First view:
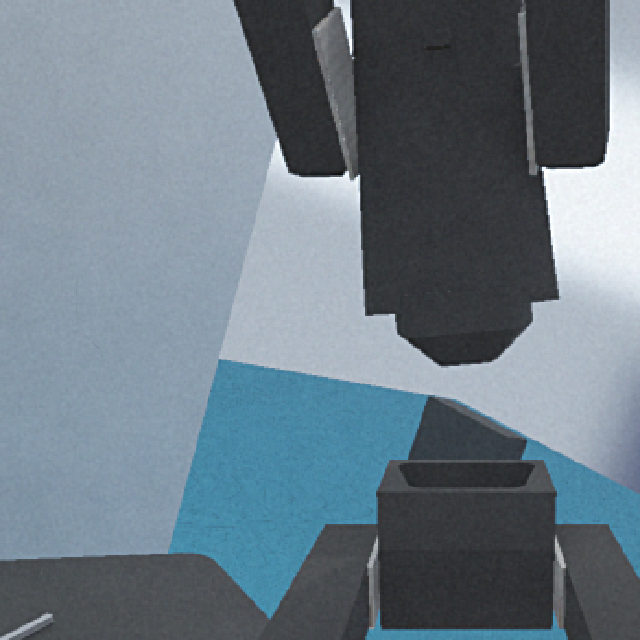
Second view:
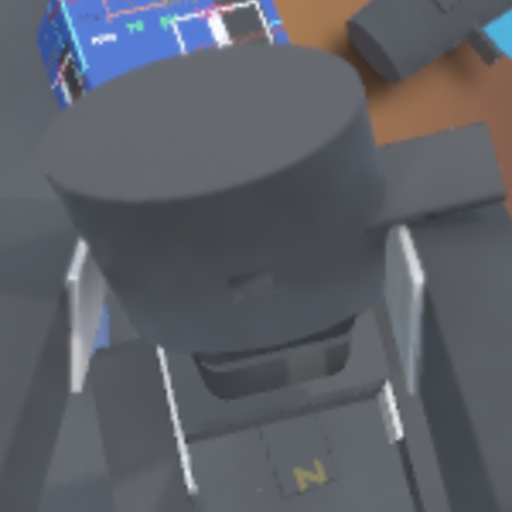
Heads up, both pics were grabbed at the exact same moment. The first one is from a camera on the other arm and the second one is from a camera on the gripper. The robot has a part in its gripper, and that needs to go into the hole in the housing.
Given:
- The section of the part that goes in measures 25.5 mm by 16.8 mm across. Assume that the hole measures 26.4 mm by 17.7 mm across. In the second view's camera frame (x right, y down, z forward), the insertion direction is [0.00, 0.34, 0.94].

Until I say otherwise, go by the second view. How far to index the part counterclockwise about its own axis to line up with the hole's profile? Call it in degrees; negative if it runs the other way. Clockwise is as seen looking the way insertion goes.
1
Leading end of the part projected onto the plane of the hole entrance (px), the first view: [466, 474]
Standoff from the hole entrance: 20.9 mm
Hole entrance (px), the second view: [267, 326]
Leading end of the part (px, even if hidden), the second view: [270, 300]
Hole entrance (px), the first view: [466, 474]
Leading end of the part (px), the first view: [466, 362]
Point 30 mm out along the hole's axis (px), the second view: [271, 286]
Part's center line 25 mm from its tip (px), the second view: [256, 263]
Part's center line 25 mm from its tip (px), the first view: [454, 218]

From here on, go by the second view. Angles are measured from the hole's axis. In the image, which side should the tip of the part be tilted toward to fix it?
Left

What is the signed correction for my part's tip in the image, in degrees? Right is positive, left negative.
-5°

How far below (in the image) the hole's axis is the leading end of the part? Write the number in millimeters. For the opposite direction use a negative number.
0.1
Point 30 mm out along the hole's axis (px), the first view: [466, 311]

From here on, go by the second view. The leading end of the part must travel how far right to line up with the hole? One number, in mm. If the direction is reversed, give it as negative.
0.0
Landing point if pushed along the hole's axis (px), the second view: [268, 327]

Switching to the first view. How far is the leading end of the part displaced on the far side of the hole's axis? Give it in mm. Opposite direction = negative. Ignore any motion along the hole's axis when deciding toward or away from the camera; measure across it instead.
-0.1

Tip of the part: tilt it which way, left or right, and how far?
5° to the left
